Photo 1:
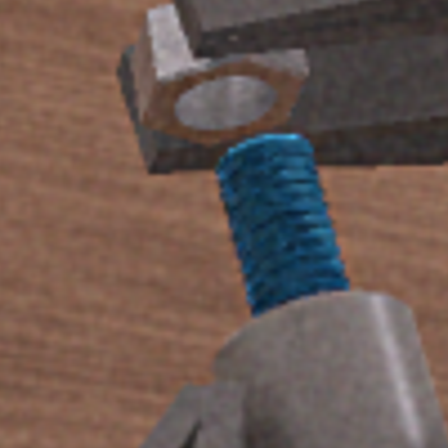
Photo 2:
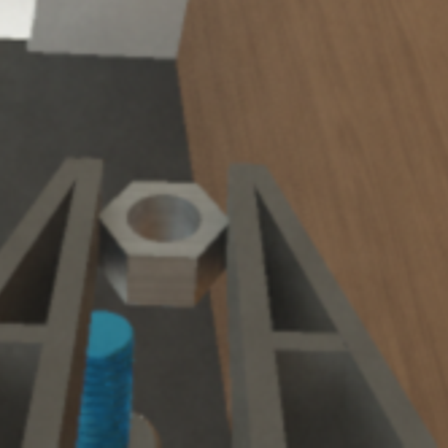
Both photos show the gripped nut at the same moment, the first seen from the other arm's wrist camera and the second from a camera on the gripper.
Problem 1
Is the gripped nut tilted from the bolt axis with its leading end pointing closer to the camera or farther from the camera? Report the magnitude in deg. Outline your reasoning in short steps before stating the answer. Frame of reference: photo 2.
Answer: If it were straight, the gripped nut would be seen about 56° from end-on
It's seen about 51° from end-on
Its rear end leans 56 - 51 = 5° closer to the camera, so its leading end points farther from the camera
Answer: 5° farther

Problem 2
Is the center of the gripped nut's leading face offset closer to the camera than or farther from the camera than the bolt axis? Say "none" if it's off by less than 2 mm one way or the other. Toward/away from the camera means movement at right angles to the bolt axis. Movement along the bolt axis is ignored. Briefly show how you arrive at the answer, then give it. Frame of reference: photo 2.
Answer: Photo 2: leading end at (161, 268), bolt at (100, 331)
Photo 1: leading end at (225, 103), bolt at (262, 157)
Let g be the gap along the axis, d the offset away from photo 2's camera, and s the offset to the right in photo 2
s ≈ 5.1 mm
In photo 2 it looks 5.0 mm out along the axis: 0.81 g + 0.59 d - 0.01 s = 5.0
In photo 1 it looks -1.4 mm across the axis (right is positive): -0.93 d - 0.37 s = -1.4
Solving: g = 6.6 mm, d = -0.5 mm
Answer: none
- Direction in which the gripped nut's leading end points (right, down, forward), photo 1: [0.20, 0.78, -0.60]
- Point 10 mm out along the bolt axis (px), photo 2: (103, 228)
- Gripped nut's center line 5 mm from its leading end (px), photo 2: (164, 218)
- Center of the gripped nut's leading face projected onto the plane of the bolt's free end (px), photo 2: (158, 336)
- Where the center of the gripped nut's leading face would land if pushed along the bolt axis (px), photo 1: (250, 198)
